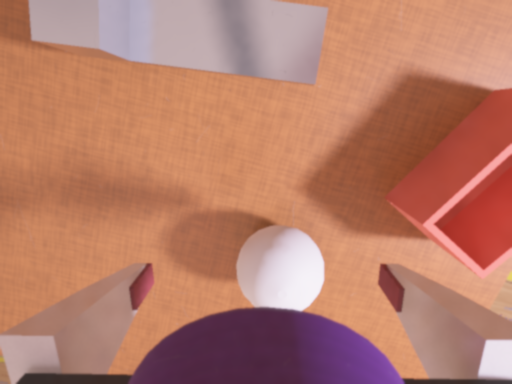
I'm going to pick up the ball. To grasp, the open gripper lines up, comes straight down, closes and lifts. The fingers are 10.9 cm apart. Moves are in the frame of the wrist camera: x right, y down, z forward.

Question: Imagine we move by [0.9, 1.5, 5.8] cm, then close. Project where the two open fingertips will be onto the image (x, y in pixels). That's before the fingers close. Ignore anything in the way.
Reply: [195, 271] and [355, 271]

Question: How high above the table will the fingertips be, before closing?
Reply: 2.9 cm

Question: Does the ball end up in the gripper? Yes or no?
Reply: Yes

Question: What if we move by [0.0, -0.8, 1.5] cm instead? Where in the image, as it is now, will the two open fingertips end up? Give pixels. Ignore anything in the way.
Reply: [163, 249] and [366, 249]

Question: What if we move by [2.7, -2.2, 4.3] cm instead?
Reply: [219, 220] and [392, 220]
